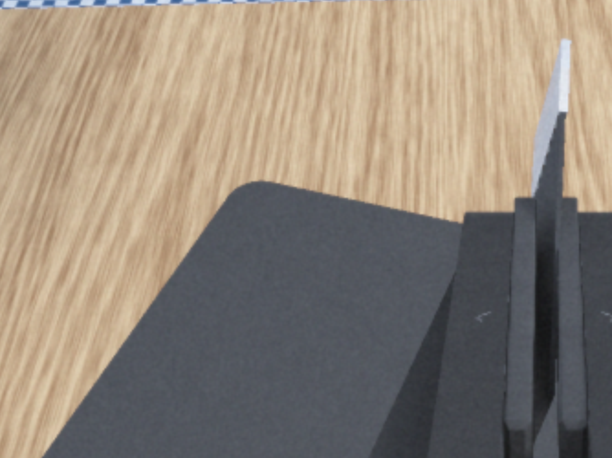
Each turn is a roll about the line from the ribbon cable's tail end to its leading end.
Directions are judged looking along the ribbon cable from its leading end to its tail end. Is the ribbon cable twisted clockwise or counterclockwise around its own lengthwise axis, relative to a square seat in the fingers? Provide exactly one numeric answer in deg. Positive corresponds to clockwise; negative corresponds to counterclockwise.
-11
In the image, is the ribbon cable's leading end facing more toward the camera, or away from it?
away
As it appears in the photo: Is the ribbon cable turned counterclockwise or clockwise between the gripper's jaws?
clockwise
